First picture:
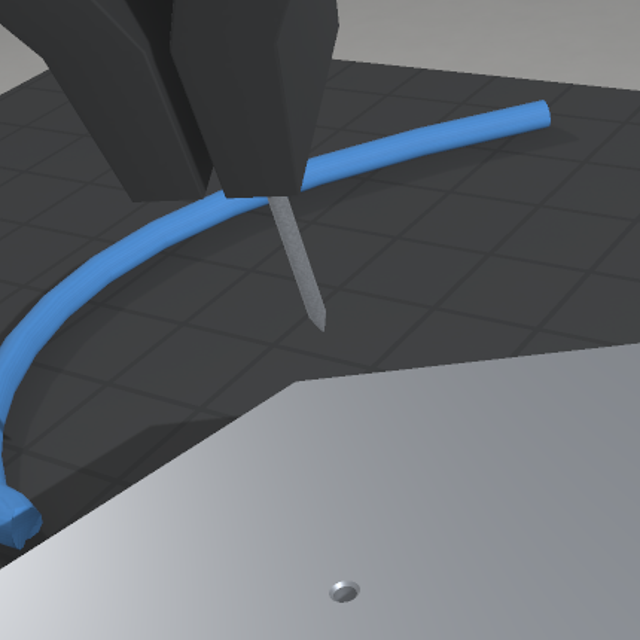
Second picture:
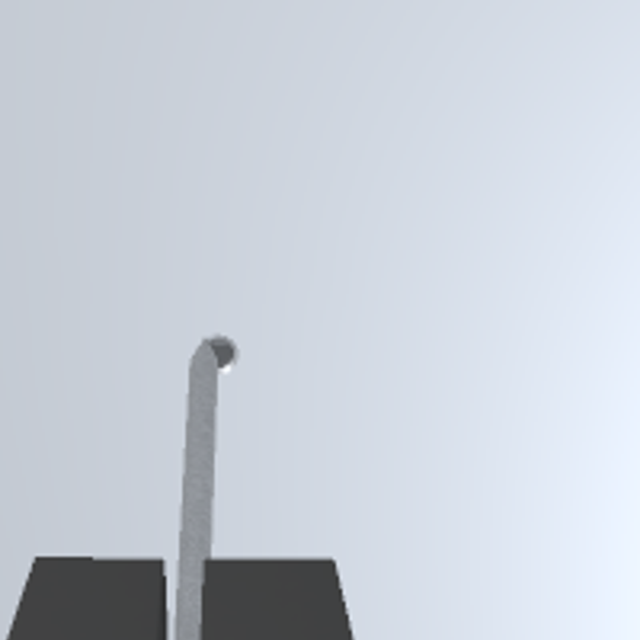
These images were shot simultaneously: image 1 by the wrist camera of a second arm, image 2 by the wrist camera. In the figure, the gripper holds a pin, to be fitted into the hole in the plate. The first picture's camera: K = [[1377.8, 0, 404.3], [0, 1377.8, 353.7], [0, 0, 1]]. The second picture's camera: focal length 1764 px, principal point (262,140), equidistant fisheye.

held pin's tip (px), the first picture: (323,330)
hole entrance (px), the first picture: (344,591)
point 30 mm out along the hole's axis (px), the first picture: (300,373)
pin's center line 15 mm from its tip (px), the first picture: (290,235)
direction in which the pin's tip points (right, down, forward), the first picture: [0.17, 0.62, 0.76]
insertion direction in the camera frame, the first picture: [0.13, 0.84, 0.53]
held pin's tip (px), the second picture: (205,339)
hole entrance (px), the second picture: (217,354)
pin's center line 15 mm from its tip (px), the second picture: (198,479)
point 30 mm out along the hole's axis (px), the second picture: (207,482)
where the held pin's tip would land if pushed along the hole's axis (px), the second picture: (215,240)
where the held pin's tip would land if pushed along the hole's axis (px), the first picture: (361,533)
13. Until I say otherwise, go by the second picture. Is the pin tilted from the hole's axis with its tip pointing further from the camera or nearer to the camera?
nearer
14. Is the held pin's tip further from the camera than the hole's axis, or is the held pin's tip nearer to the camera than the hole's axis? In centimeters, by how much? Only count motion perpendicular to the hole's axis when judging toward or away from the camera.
1.00 cm nearer
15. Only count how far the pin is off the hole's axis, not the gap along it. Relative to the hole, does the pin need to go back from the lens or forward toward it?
Back from the lens, 10.0 mm.
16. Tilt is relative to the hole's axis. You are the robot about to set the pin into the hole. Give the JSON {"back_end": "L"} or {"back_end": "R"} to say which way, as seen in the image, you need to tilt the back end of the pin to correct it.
{"back_end": "L"}
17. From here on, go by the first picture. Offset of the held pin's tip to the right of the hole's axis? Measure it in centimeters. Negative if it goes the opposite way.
0.32
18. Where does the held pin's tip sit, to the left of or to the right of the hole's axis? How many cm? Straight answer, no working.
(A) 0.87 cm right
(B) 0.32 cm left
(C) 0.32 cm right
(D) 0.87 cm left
C
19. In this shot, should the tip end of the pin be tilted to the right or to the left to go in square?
It should be tilted to the left.
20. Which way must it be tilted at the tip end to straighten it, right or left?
left
